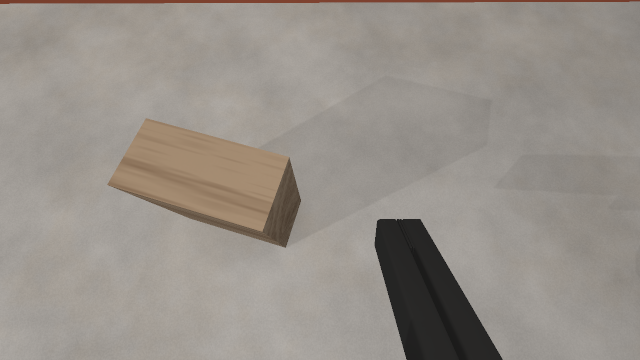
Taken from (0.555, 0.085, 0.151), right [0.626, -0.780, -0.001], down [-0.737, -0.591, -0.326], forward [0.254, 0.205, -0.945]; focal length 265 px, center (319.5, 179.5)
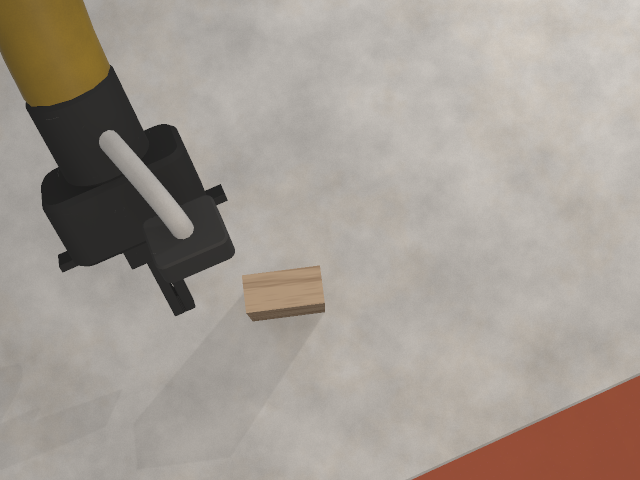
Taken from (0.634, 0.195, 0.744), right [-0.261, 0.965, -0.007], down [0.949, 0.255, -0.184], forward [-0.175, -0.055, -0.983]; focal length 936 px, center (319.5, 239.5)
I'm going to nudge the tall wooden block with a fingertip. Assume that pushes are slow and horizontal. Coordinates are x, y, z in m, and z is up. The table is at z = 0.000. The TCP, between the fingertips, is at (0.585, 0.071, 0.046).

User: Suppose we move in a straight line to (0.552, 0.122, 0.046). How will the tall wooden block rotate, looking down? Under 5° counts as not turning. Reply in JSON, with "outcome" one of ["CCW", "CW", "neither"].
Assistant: {"outcome": "CW"}

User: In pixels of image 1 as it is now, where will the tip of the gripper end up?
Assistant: (243, 216)

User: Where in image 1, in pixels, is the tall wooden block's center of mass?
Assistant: (228, 194)
